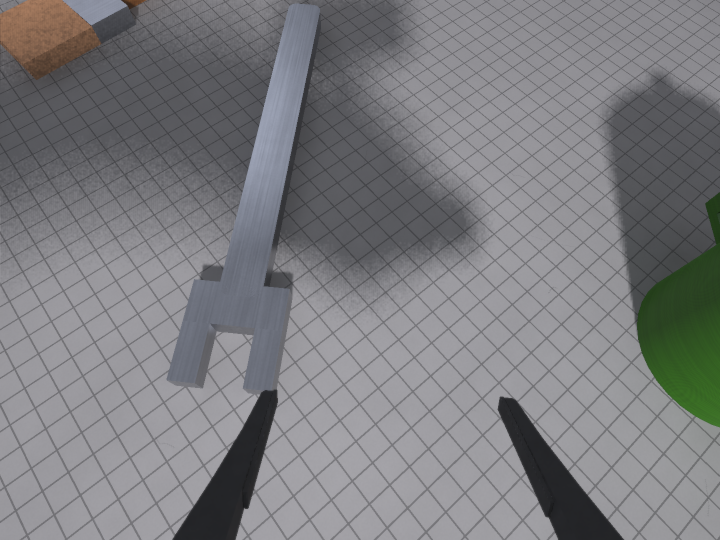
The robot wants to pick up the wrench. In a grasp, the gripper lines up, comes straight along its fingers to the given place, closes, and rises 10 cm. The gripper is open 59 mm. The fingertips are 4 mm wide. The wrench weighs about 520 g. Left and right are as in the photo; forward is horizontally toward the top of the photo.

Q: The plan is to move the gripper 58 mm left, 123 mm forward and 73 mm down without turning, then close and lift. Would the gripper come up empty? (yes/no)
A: no
